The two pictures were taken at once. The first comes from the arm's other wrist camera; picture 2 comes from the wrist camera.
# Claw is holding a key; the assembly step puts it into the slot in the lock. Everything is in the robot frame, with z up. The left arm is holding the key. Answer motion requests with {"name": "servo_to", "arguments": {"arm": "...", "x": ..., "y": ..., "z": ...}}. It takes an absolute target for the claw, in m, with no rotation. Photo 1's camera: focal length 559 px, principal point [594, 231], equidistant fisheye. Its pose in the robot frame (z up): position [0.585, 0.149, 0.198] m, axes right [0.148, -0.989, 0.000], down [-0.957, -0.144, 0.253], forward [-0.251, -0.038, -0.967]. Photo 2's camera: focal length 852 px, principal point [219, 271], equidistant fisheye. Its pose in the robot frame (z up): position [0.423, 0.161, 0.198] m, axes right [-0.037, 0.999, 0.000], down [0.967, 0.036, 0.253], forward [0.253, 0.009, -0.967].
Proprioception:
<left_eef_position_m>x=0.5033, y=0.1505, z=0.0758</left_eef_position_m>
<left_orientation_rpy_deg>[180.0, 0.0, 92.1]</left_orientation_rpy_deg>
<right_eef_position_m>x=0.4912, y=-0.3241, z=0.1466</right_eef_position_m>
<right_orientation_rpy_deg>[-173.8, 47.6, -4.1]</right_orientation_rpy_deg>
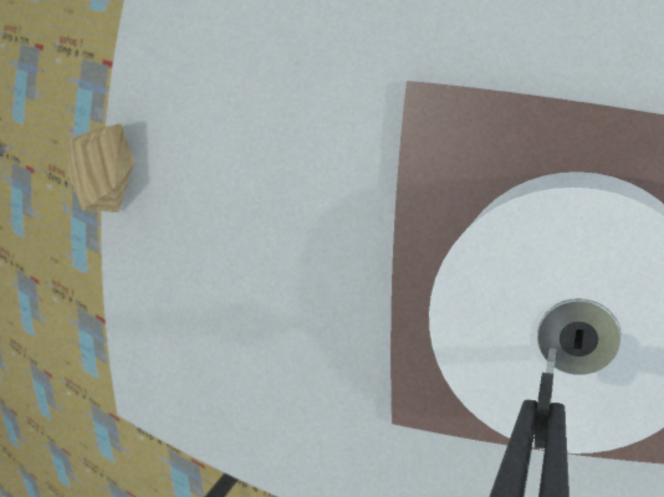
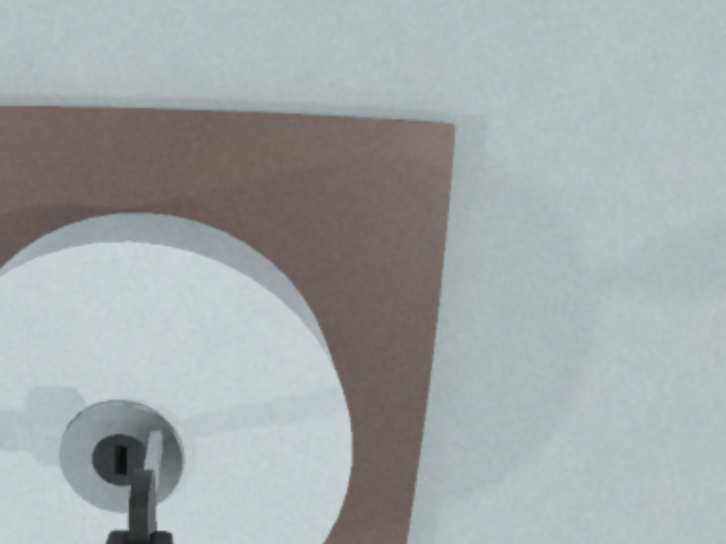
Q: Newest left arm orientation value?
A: [180.0, 0.0, 92.1]
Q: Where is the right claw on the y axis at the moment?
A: -0.3241
